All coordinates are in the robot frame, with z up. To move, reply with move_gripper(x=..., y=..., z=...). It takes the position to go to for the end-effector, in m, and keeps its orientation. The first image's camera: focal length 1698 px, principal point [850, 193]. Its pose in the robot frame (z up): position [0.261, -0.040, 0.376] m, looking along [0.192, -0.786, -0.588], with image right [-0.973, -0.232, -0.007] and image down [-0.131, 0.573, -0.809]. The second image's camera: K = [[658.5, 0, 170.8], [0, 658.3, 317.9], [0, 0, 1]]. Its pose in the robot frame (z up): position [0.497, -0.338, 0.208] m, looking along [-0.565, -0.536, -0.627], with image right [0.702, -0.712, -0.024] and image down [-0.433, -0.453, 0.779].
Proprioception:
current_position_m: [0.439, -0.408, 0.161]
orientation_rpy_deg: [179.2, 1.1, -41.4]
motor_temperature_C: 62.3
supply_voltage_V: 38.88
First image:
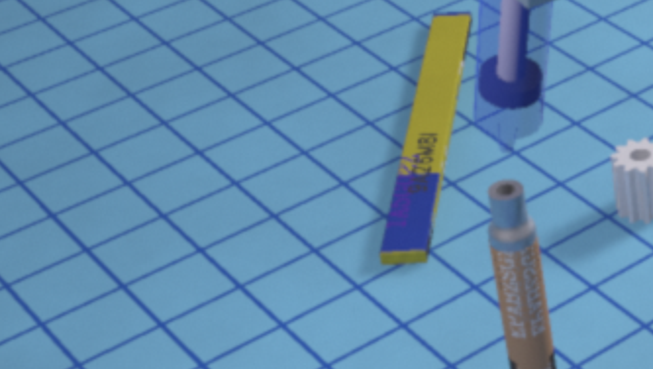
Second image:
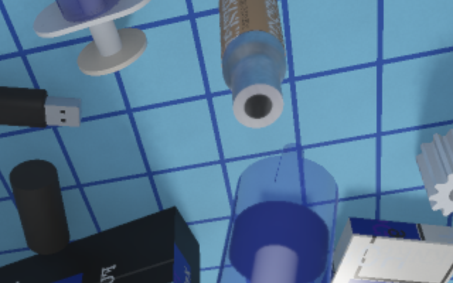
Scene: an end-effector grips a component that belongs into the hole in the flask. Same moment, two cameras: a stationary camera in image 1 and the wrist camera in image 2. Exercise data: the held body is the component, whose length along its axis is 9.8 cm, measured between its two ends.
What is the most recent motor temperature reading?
62.3 C
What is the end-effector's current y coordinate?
-0.408
